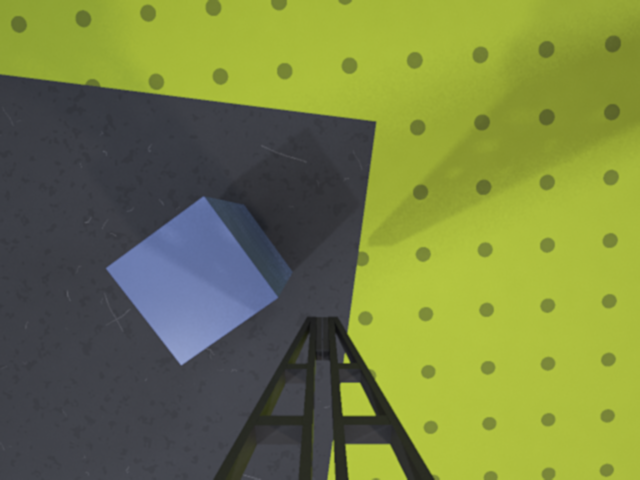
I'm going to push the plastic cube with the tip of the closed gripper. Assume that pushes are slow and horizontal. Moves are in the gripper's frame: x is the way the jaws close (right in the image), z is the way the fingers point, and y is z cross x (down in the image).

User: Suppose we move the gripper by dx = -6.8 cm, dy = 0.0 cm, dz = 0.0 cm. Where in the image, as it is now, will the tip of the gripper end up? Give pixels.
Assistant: [168, 321]

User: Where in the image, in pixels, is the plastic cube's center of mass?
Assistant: [218, 270]

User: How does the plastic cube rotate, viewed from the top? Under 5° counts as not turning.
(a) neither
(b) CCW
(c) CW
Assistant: c
